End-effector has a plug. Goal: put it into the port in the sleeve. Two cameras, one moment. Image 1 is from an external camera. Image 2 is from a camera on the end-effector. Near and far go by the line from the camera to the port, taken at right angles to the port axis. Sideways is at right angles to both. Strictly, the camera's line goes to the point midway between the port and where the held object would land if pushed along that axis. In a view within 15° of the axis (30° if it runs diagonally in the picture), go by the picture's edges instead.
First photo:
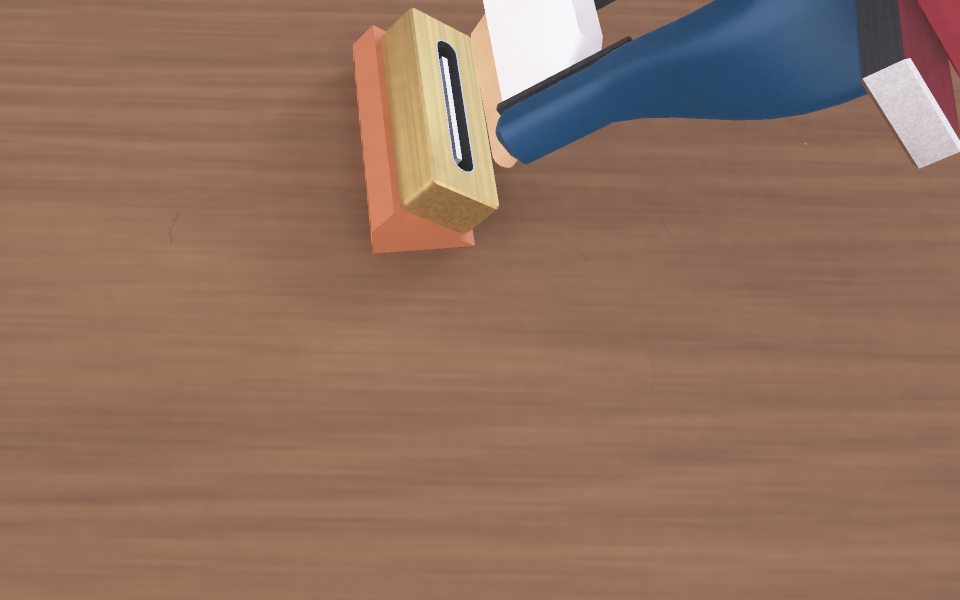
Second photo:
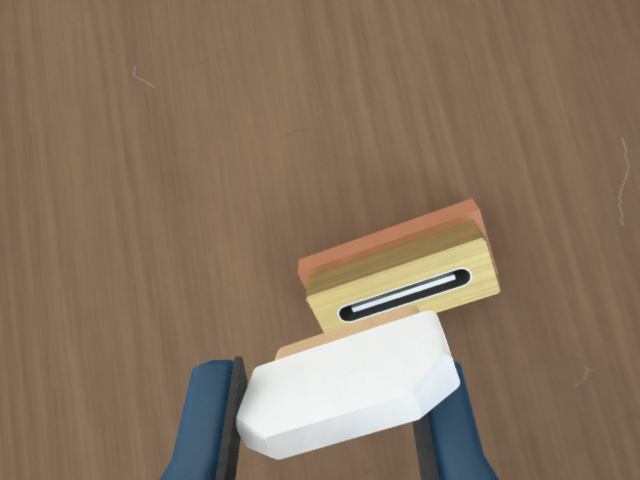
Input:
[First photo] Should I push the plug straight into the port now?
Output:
No. Tilt the plug's tail end 10 deg toward the bottom of the picture and 8 deg further from the camera, pivoting on its leading end. Shift the plug 3 mm toward the top of the picture and 13 mm further from the camera. Then push it straight in.

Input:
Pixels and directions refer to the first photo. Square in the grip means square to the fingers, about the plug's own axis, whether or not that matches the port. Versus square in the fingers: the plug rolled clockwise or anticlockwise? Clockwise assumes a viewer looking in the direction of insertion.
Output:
Anticlockwise

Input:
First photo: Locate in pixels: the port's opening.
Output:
(454, 104)

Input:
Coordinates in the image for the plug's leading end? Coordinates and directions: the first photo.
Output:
(491, 98)

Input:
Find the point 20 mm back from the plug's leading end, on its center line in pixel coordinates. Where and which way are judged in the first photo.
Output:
(549, 20)

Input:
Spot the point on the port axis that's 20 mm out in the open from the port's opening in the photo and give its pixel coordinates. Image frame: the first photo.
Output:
(525, 41)

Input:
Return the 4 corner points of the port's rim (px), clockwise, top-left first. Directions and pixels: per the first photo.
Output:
(436, 38), (454, 48), (474, 173), (454, 165)

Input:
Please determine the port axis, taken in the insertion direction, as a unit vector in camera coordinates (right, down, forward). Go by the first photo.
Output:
[-0.65, 0.48, 0.59]

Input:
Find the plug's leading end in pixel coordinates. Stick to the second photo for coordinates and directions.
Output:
(347, 334)

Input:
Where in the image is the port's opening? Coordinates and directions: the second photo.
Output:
(403, 295)

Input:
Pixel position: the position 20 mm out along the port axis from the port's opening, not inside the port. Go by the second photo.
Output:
(417, 354)

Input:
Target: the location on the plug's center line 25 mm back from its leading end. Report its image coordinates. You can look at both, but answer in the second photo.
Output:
(342, 410)

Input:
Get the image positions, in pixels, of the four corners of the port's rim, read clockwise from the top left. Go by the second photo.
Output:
(337, 308), (466, 266), (471, 282), (344, 323)

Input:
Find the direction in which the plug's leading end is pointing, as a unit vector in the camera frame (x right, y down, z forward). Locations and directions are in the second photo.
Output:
[0.08, -0.30, 0.95]

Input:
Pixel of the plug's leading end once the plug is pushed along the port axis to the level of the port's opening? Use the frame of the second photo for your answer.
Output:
(344, 293)

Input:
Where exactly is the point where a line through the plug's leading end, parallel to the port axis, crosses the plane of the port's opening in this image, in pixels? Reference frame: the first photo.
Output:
(437, 144)

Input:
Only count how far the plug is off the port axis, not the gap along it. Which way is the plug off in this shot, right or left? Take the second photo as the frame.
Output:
It's off to the left.
